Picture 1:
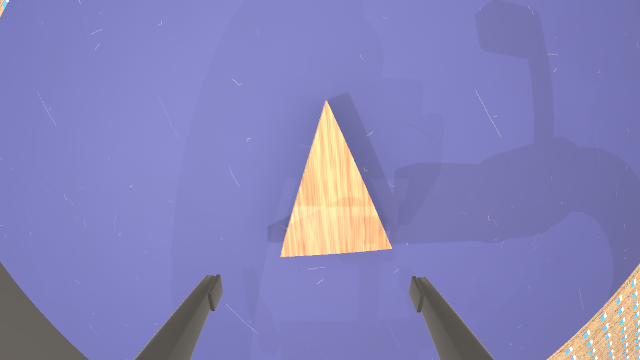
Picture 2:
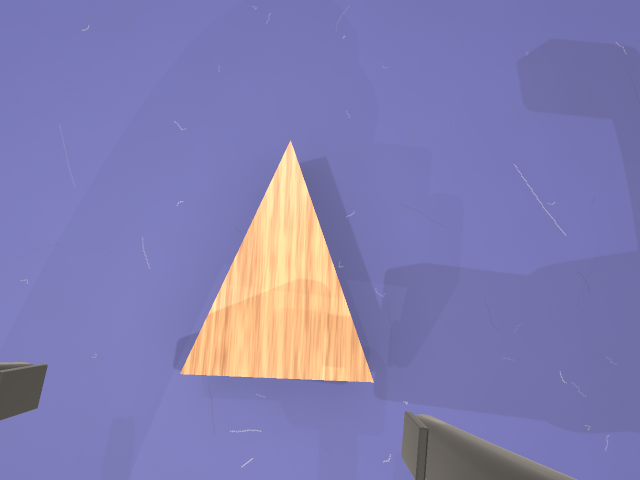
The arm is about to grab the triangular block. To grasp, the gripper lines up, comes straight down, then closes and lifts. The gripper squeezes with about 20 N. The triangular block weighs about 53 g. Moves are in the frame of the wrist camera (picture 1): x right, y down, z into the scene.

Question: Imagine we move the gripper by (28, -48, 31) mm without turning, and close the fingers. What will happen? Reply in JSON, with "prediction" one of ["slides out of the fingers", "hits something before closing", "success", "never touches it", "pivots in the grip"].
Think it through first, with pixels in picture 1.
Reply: Open fingertips: (276, 196) and (439, 197)
Their height above the table: 13 mm
Way in: clear.
The fingers overlap it by 14 mm from their tips.
Width at the pads: 51 mm
Once gripped, the pads press on it about 20° from head-on.
Weight: about 53 g
Center of mass: (332, 200), 2 mm horizontally from the middle of where it's gripped
The pads can hold that.
Answer: {"prediction": "success"}

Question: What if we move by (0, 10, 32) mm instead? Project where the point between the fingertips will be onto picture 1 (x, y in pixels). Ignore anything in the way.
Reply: (316, 285)

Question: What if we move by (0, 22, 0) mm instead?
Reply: (316, 323)

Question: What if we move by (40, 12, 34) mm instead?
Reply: (376, 285)

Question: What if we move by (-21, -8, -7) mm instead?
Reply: (276, 278)
